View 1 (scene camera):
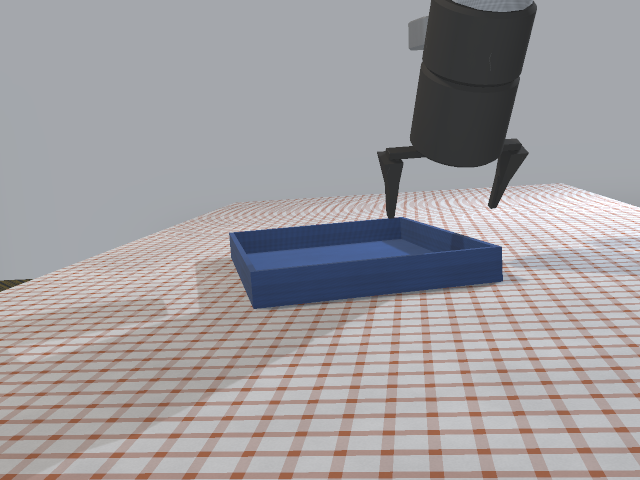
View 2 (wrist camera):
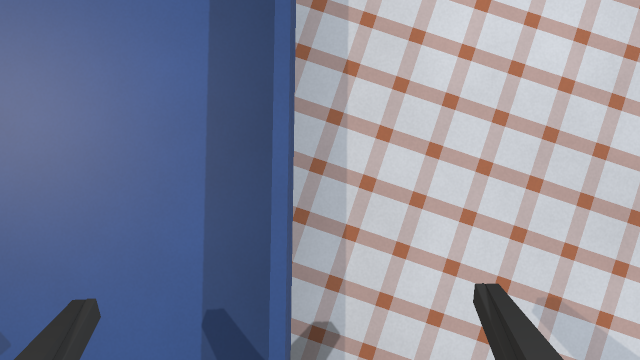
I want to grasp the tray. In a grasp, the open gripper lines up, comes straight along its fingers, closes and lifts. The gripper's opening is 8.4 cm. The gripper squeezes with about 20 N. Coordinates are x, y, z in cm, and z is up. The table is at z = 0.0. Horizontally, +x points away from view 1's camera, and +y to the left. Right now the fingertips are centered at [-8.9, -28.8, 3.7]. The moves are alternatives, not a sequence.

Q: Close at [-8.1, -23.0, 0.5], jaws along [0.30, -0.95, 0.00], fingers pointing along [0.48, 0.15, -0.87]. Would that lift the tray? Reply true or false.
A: false

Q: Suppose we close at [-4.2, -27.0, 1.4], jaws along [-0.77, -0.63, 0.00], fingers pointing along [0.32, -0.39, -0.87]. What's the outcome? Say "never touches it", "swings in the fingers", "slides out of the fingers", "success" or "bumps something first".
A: swings in the fingers

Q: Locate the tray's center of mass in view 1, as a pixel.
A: [344, 260]

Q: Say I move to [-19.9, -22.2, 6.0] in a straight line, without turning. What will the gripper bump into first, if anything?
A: Nothing

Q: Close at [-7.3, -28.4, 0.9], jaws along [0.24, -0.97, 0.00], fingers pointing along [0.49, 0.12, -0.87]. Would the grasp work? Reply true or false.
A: true

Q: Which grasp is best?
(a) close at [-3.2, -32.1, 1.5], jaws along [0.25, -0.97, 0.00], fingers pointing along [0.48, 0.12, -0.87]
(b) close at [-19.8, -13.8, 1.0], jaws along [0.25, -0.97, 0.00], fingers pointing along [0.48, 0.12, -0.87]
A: (b)

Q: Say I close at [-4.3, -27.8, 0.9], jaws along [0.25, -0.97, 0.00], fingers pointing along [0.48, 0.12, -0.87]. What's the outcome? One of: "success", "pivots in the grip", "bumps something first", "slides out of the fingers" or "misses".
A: success

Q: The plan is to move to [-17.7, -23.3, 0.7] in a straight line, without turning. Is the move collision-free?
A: No

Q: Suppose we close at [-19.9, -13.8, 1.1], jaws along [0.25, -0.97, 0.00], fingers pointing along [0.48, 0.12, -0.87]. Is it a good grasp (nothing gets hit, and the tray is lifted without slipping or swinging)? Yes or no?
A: Yes

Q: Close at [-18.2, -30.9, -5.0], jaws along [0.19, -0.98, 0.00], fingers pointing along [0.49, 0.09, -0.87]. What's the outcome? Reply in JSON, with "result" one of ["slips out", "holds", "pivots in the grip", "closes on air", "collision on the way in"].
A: {"result": "collision on the way in"}

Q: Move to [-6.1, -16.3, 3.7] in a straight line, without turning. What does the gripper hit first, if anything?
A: Nothing
